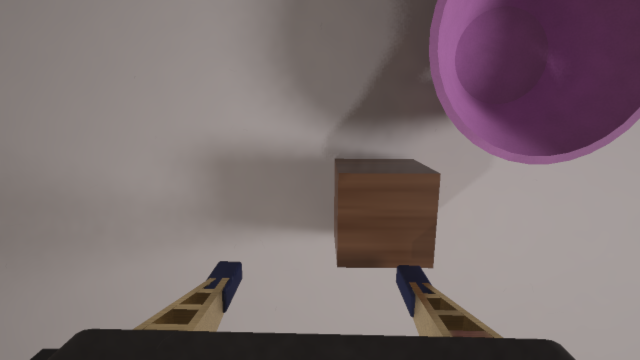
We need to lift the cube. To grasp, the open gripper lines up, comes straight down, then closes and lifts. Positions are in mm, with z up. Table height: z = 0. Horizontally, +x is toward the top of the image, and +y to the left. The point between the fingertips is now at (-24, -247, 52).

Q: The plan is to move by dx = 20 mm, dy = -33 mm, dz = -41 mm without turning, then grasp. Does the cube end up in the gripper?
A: Yes.
